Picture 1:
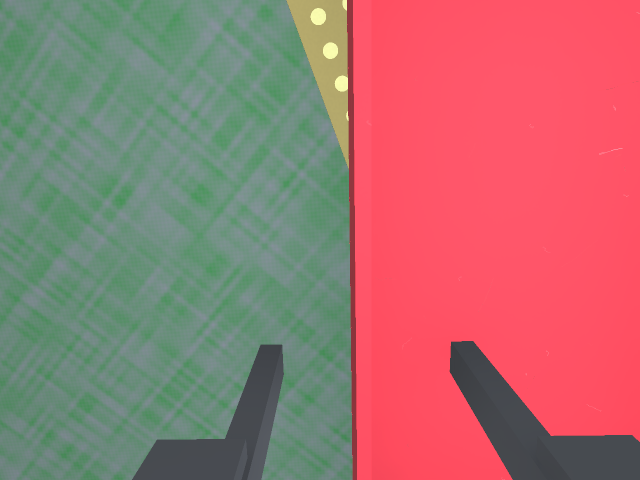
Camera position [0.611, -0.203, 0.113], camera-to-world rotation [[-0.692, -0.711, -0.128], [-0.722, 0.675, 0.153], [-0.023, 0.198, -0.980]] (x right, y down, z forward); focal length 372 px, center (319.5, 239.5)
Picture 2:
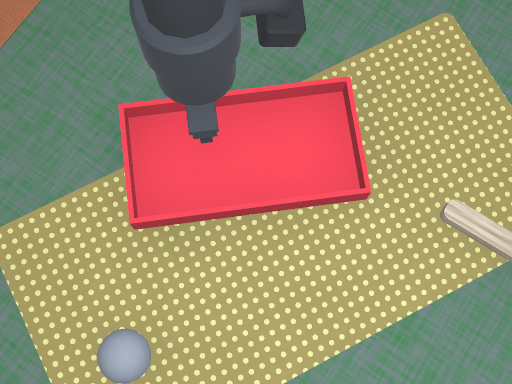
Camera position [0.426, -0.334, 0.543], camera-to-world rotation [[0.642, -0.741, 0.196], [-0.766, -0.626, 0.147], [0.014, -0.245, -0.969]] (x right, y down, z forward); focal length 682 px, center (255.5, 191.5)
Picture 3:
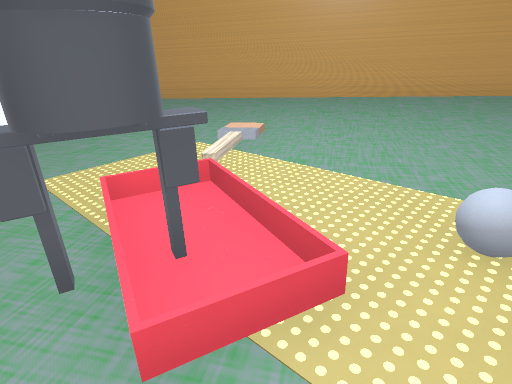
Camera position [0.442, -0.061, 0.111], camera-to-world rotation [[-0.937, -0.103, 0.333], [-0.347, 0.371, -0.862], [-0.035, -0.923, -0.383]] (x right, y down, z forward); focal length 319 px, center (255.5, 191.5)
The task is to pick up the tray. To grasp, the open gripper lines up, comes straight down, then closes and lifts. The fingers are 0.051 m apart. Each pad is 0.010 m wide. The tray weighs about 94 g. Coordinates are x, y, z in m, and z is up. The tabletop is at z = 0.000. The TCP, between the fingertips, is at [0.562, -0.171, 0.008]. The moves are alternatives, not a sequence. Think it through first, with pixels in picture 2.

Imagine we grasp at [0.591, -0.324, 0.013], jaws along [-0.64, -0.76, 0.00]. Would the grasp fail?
Open fingertips: [363, 163] and [376, 224]
Their height above the table: 0.013 m
Way in: a finger hits the tray at [365, 159].
Answer: Yes.

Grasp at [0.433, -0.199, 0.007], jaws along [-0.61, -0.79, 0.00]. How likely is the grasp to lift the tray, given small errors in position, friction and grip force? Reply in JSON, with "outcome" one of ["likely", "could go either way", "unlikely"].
Open fingertips: [116, 213] and [126, 275]
Their height above the table: 0.007 m
Way in: clear.
Between the pads: nothing. They close 0.006 m to the side of it.
Answer: {"outcome": "unlikely"}
